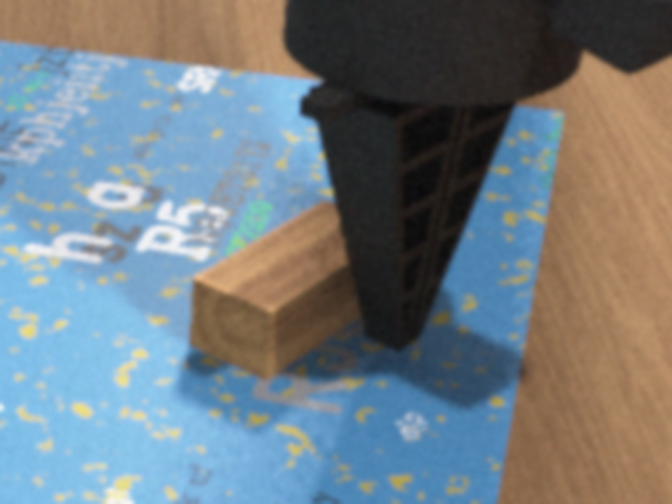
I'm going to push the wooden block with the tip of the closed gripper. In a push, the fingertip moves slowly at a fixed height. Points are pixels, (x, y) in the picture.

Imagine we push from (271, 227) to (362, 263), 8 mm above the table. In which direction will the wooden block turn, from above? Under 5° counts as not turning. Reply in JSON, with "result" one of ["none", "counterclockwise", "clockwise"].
{"result": "clockwise"}
